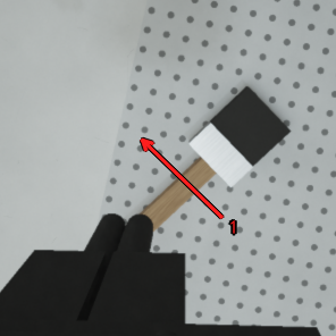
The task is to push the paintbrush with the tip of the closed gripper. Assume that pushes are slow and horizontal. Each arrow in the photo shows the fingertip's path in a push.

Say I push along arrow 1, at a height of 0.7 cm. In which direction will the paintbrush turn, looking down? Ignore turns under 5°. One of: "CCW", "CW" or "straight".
CW
